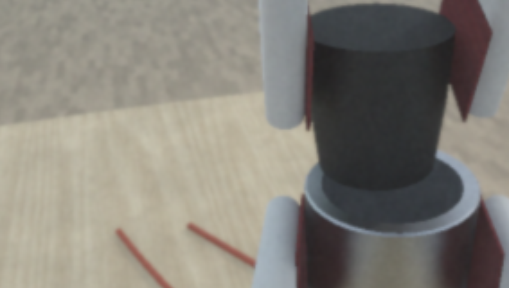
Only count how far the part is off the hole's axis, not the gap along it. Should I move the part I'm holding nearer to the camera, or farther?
I should move it nearer.
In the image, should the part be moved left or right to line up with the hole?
Right
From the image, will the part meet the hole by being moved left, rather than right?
No
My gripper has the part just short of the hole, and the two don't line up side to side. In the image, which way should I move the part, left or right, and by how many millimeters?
Right, 3 mm
